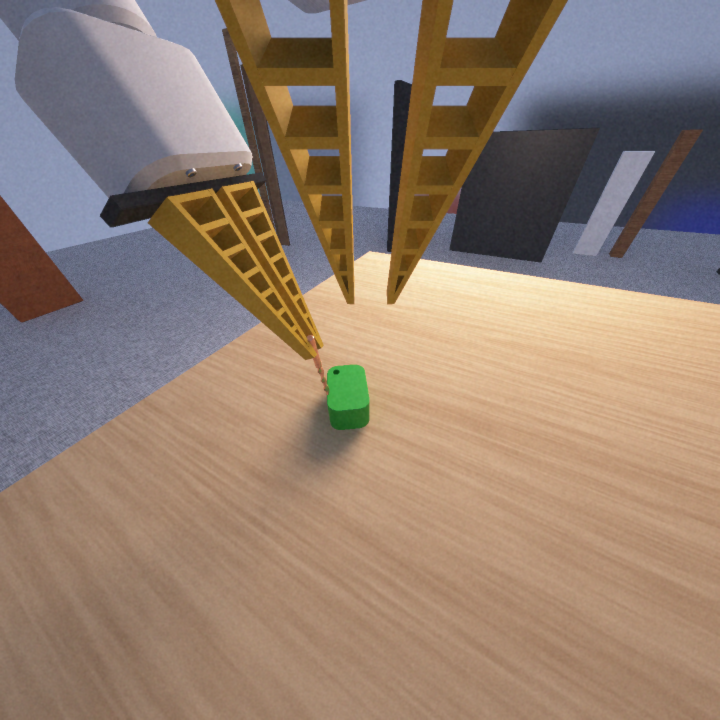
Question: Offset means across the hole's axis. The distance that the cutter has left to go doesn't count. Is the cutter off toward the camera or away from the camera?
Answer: toward the camera
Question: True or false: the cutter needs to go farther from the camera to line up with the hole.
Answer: True
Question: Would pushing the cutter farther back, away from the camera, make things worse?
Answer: No
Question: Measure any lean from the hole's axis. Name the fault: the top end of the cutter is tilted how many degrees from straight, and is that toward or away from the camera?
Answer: 11 degrees toward the camera
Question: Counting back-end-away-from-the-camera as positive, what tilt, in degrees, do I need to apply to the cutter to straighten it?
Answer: 11 degrees
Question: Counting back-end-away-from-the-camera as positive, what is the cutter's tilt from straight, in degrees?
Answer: -11 degrees
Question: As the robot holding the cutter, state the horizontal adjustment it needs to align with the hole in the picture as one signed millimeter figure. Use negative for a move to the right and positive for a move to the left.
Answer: -11.6 mm
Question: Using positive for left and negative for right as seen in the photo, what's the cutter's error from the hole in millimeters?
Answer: +11.6 mm
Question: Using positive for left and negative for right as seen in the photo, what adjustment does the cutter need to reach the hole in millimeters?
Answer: -11.6 mm
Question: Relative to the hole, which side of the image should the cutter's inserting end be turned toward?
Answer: Left
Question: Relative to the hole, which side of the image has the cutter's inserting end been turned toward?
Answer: Right
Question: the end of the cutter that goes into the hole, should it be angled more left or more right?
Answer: left
